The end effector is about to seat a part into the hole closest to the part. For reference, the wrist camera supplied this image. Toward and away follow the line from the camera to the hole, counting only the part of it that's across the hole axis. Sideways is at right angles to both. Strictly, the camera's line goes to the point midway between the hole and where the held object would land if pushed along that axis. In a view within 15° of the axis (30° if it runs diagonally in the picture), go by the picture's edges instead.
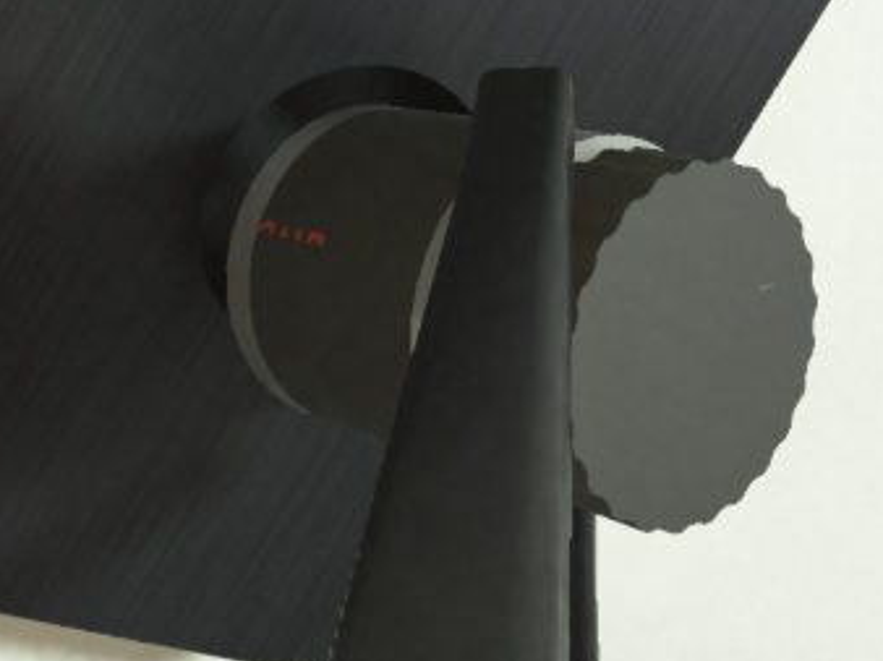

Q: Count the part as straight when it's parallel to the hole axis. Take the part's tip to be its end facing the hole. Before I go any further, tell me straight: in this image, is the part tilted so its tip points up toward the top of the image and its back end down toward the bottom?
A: No
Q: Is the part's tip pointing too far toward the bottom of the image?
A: Yes
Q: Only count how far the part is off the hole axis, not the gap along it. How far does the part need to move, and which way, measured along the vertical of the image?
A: 4 mm toward the top
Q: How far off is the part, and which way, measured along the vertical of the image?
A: 4 mm toward the bottom
